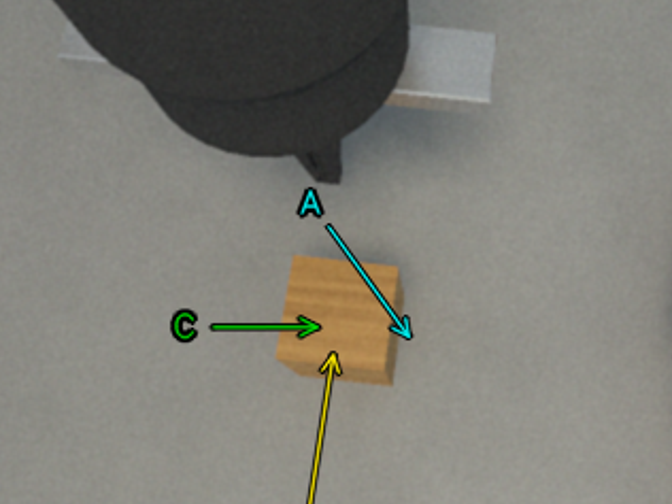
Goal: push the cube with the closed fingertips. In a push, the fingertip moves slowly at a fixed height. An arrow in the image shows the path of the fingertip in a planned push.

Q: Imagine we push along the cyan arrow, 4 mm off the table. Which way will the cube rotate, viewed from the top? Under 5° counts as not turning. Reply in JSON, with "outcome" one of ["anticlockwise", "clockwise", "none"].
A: {"outcome": "clockwise"}

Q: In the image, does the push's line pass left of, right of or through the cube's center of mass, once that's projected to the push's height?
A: Right of it

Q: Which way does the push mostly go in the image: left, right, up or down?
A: down

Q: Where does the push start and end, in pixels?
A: From (328, 226) to (408, 336)
